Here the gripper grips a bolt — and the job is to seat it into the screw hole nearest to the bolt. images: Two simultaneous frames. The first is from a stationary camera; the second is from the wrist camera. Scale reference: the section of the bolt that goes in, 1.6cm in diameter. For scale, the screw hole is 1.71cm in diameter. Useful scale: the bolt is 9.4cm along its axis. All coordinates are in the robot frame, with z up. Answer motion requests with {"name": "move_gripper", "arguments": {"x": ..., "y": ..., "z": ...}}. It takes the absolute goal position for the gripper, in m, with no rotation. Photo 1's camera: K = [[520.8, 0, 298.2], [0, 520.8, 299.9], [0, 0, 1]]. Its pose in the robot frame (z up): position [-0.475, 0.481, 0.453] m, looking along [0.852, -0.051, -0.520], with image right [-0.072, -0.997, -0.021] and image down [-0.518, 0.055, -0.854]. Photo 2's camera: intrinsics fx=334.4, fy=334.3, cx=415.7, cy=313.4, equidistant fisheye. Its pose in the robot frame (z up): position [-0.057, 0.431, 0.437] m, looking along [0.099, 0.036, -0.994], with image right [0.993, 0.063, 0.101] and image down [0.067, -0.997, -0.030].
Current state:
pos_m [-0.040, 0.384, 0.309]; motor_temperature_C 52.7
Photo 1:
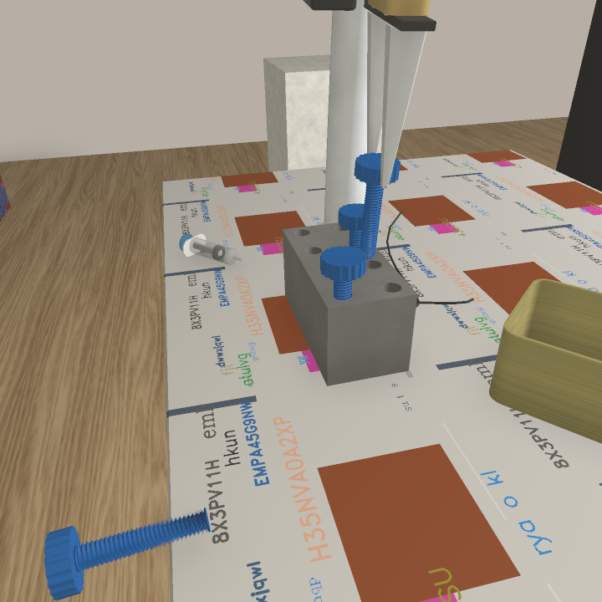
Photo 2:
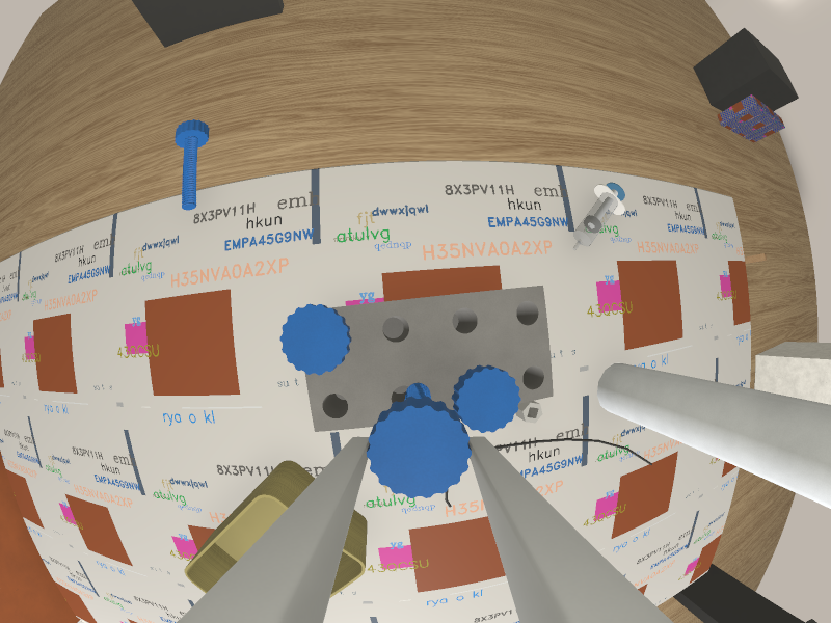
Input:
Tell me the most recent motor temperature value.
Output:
52.7 C
